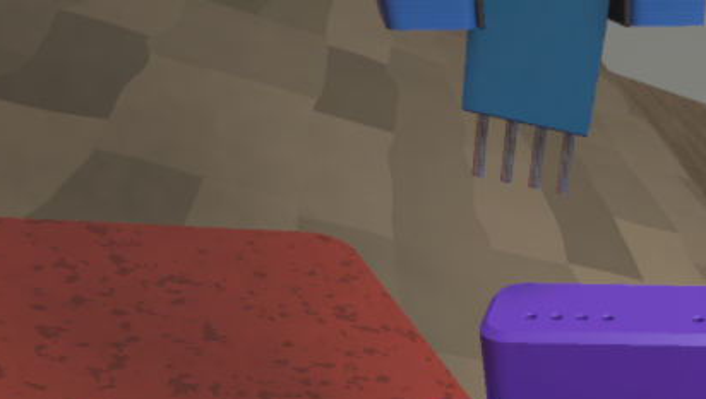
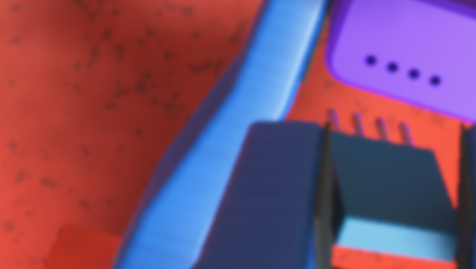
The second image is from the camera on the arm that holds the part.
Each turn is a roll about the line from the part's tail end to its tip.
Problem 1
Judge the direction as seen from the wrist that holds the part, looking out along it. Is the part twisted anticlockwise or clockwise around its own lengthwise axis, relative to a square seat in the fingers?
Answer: clockwise
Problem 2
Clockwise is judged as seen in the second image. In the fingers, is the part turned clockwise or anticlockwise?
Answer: clockwise
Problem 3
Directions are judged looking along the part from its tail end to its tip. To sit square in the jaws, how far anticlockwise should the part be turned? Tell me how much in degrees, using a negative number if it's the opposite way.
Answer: 19
